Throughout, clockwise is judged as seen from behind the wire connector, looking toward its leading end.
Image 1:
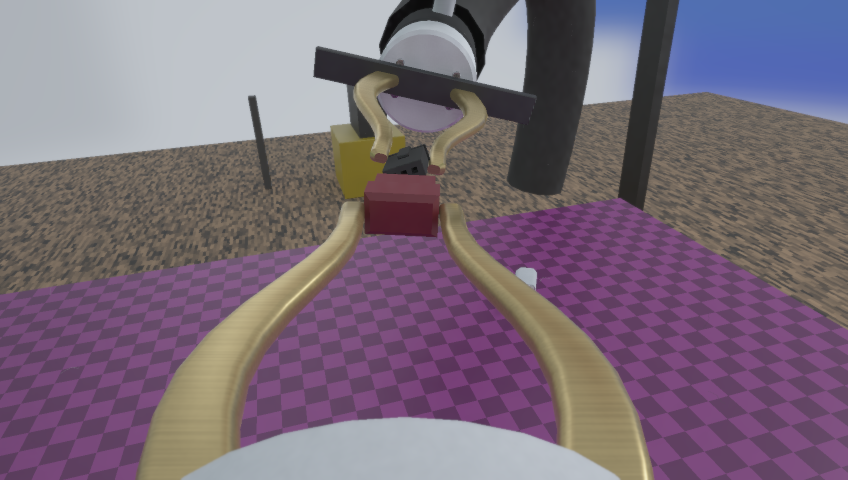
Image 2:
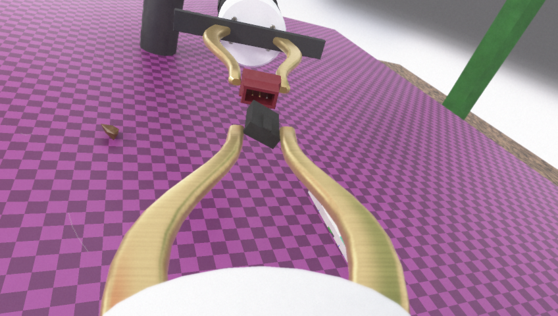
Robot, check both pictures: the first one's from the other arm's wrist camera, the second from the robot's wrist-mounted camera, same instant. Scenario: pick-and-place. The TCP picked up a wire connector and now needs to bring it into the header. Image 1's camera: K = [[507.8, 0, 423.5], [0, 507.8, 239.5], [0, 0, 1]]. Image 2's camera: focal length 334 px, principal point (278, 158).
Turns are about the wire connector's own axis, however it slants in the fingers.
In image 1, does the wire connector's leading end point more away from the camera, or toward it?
Toward

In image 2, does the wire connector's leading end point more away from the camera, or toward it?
Away

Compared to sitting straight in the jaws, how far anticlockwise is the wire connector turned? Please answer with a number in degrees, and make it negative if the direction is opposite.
-31
